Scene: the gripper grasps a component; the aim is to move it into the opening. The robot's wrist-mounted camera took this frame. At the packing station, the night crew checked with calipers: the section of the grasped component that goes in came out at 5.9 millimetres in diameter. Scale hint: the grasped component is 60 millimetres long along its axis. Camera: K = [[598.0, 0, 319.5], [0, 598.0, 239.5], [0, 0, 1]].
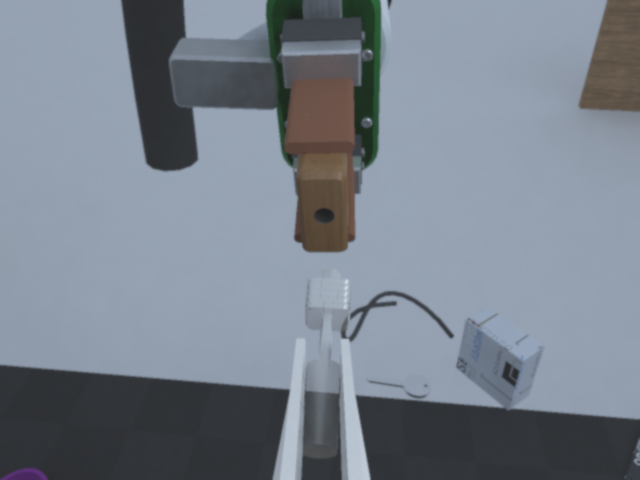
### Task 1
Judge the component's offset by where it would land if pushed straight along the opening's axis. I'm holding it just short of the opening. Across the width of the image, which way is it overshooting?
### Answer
To the right.
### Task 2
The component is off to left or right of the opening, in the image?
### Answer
Right
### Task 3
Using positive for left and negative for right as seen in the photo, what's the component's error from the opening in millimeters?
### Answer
-2.8 mm
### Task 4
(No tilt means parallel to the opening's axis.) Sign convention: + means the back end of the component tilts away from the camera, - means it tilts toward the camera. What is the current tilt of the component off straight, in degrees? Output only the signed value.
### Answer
+5
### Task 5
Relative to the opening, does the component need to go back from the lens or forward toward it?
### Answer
Forward toward the lens, 8.3 mm.
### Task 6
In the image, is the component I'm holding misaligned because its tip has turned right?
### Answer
Yes
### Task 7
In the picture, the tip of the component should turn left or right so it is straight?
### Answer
left
